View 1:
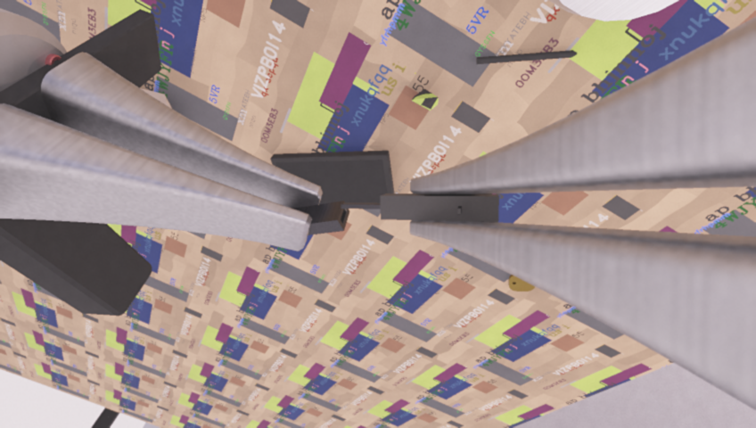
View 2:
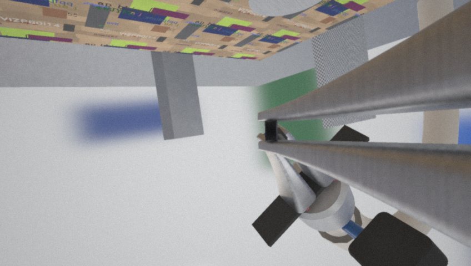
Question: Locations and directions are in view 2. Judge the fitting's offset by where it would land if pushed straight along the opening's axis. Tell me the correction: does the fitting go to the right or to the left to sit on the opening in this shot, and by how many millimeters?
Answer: To the left, 7 millimeters
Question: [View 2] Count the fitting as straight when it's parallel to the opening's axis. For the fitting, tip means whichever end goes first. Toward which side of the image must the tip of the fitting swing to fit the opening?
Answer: Left
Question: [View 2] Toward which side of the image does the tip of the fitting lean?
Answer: Right
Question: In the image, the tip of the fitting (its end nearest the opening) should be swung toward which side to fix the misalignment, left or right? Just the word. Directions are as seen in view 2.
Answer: left
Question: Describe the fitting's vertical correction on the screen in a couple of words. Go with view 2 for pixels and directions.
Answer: Move it up
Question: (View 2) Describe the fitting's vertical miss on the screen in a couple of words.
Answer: Too far down
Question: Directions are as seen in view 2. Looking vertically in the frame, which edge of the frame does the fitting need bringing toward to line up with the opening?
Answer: The top edge
